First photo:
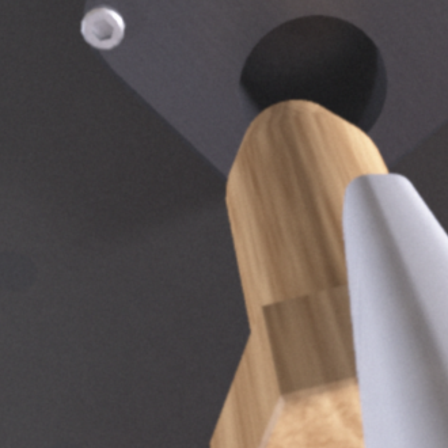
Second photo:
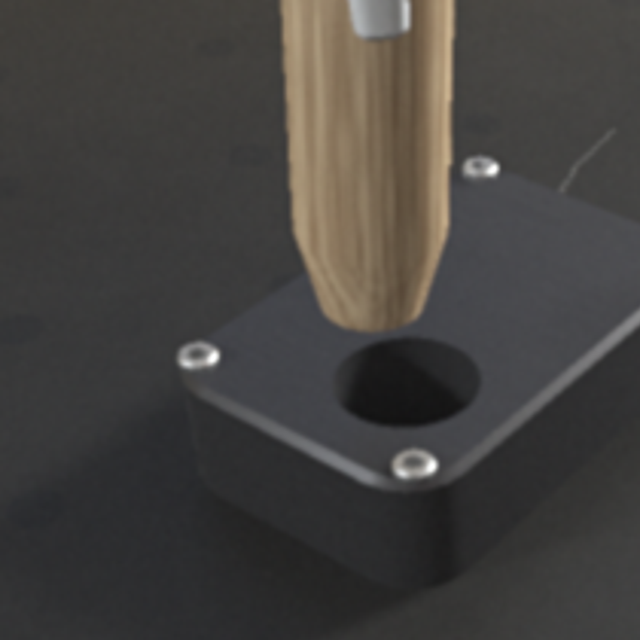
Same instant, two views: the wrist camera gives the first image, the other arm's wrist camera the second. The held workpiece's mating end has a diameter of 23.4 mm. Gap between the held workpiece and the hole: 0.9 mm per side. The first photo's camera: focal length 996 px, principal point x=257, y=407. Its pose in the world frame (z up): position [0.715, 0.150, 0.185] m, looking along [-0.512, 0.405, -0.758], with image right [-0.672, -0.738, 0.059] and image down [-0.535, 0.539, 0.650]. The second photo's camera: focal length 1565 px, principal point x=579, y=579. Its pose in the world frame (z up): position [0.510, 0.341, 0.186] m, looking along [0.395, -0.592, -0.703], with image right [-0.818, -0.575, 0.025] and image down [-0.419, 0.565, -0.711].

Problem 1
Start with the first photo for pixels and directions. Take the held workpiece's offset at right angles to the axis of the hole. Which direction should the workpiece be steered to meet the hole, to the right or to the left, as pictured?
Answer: It should be steered to the right.
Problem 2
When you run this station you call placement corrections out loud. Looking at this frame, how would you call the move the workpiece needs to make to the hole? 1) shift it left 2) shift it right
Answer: 2
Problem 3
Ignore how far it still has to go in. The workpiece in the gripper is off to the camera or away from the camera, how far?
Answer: Away from the camera, 0.7 mm.
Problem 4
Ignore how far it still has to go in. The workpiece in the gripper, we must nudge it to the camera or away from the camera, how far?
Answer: To the camera, 0.7 mm.
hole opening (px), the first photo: x=313, y=90
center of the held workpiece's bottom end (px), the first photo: x=292, y=149
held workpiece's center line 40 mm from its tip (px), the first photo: x=338, y=290
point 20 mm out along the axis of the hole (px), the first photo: x=326, y=144
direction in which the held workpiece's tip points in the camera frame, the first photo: [-0.12, -0.64, 0.76]
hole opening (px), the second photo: x=406, y=381
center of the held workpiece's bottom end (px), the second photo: x=371, y=302
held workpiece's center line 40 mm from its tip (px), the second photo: x=368, y=65
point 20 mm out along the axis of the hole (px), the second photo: x=400, y=281
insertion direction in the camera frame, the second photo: [-0.03, 0.71, 0.70]
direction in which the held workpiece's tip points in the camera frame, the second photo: [-0.08, 0.73, 0.68]
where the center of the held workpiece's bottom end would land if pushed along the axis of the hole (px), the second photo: x=379, y=391
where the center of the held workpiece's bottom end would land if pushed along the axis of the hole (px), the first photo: x=283, y=102
